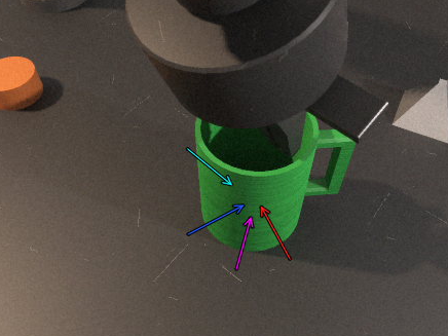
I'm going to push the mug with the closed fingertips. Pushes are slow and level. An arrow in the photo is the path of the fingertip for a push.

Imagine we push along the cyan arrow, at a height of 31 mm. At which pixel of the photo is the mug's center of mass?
[260, 176]

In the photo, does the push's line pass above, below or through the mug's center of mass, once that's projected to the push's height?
Below it

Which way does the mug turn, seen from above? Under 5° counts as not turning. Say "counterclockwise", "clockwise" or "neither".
counterclockwise
